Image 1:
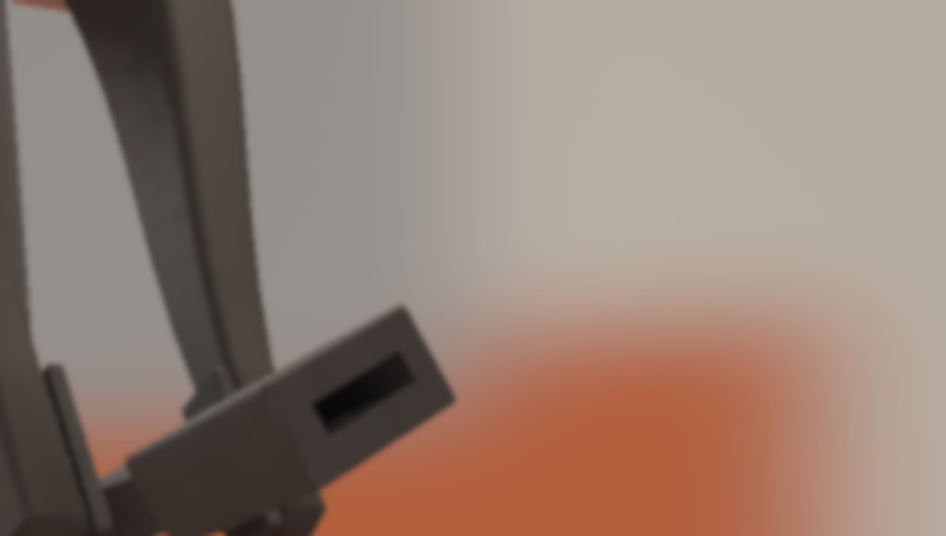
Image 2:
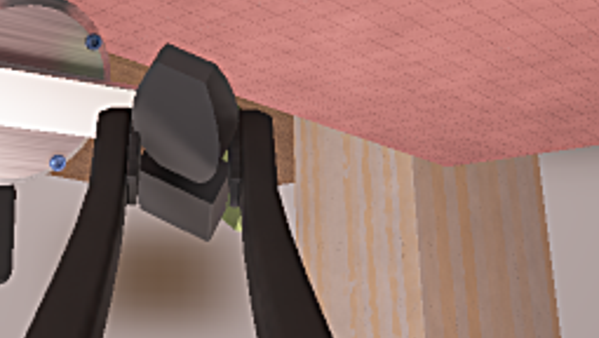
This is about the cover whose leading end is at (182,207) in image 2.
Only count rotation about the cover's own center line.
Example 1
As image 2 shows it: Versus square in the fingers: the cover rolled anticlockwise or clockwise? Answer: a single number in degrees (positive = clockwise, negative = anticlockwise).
26
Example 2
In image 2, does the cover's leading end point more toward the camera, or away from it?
away
